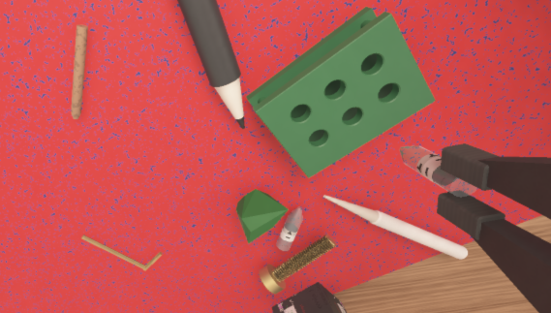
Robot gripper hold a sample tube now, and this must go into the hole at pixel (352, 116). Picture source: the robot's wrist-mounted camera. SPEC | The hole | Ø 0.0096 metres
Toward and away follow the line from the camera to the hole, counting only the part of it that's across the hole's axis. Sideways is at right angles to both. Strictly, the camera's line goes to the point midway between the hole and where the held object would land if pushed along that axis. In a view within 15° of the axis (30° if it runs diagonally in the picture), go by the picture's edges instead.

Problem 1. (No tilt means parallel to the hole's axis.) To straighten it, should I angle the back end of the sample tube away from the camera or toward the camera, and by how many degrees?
Away from the camera, 8 degrees
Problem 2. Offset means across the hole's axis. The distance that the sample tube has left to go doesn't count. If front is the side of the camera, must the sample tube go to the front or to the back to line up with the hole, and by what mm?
To the front, 8.5 mm.
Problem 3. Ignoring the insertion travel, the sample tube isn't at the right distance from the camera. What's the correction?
Bring it closer to the camera.
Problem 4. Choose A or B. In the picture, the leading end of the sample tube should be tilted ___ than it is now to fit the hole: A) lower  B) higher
B
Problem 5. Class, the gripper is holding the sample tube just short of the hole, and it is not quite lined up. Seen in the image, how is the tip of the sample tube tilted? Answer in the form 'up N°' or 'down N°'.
down 6°
